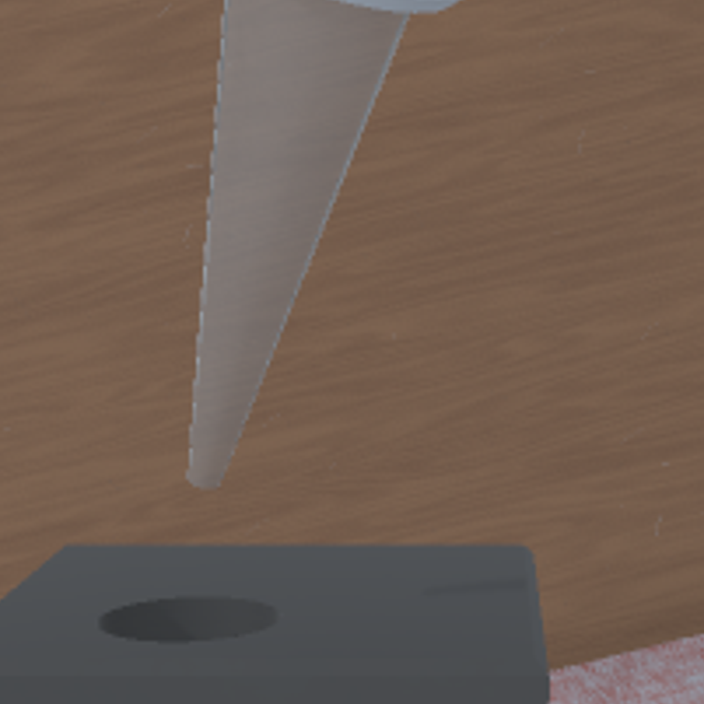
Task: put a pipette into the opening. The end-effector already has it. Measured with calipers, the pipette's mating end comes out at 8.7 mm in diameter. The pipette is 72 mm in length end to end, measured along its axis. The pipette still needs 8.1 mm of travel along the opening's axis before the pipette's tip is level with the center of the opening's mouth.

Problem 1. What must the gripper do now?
Swing the pipette's tail end 13 deg left and 22 deg farther from the camera, pivoting on its tip. Move the pipette 0.0011 m left and 0.0017 m farther from the camera. Then guide it straight in.
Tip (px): x=203, y=480
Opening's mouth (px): x=189, y=618
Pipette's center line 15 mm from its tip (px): x=264, y=223
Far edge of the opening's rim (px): x=189, y=597
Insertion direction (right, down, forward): [0.00, 0.96, 0.26]
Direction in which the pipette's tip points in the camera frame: [-0.29, 0.79, 0.54]
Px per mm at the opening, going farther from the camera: 4.3
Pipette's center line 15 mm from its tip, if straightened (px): x=191, y=193
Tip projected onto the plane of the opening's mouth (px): x=210, y=624
